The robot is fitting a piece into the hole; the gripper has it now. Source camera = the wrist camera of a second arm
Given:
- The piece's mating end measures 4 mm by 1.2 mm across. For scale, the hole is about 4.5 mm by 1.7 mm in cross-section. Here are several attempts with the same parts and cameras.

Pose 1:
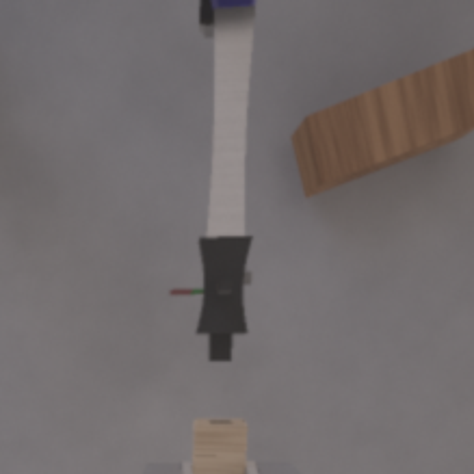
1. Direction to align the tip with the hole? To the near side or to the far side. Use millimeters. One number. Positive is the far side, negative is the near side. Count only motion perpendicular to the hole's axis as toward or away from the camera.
1.2

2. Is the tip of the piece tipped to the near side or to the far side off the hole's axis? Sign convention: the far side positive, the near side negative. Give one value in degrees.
-4

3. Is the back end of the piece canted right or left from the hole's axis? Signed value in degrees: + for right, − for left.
0

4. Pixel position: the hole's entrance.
[220, 421]

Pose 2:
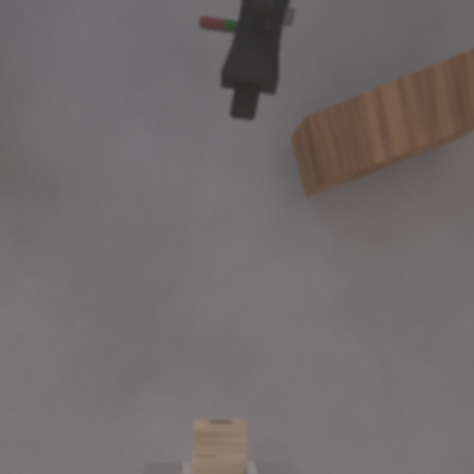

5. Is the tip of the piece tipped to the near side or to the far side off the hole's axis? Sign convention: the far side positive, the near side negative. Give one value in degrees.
-3

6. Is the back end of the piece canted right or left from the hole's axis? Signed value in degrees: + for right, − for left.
10

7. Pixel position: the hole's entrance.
[220, 421]

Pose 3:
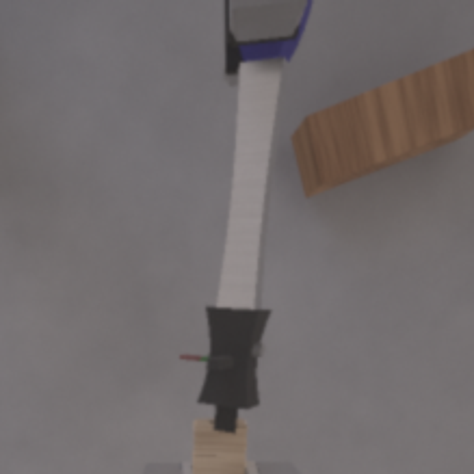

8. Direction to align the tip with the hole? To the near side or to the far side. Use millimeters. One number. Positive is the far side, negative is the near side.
9.8

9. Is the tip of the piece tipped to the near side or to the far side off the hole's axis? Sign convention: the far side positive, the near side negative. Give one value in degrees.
0

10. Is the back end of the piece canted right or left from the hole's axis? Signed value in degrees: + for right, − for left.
3

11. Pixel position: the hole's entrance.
[220, 421]

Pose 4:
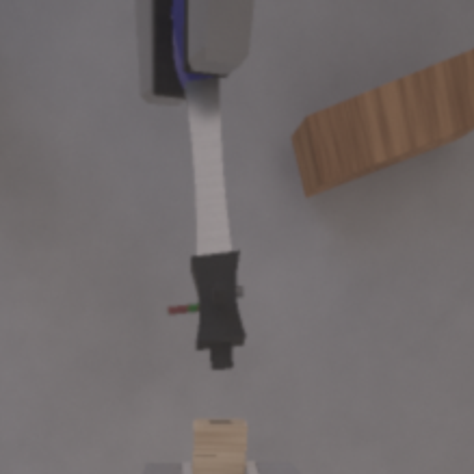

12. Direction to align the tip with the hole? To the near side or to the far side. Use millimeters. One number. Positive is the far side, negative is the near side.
-1.0

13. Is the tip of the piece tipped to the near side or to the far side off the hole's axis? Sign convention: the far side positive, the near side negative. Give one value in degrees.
-20

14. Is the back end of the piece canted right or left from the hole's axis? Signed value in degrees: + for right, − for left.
-6

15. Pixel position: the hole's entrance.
[220, 421]
